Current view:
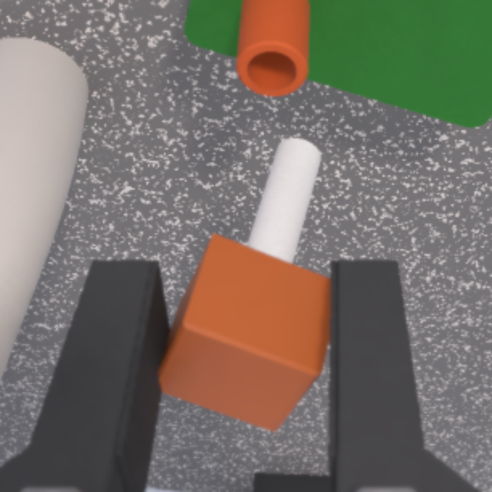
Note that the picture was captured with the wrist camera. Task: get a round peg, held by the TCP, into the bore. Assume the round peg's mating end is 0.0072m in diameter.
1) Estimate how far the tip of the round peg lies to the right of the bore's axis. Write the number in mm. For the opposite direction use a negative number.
5
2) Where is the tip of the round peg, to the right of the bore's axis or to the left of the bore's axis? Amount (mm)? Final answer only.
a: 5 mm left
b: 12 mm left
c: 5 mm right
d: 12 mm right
c
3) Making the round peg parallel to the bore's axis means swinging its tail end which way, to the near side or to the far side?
near side
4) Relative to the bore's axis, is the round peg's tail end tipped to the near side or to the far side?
far side
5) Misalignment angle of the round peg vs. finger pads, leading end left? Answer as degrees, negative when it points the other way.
-10.5
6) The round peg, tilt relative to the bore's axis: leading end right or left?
right
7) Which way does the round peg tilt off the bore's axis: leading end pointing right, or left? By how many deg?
10.4° right
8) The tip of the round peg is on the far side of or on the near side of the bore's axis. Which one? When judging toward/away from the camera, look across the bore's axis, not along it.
far side
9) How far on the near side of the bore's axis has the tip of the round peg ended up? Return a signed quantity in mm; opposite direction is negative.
-15
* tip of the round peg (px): (298, 154)
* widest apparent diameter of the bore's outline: 50 px
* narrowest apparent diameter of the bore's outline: 38 px
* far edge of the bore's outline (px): (271, 90)
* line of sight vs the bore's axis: 40.4°
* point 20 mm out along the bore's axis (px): (266, 166)
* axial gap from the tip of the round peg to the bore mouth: 2 mm
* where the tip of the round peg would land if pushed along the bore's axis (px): (299, 146)
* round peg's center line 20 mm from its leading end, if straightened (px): (295, 250)
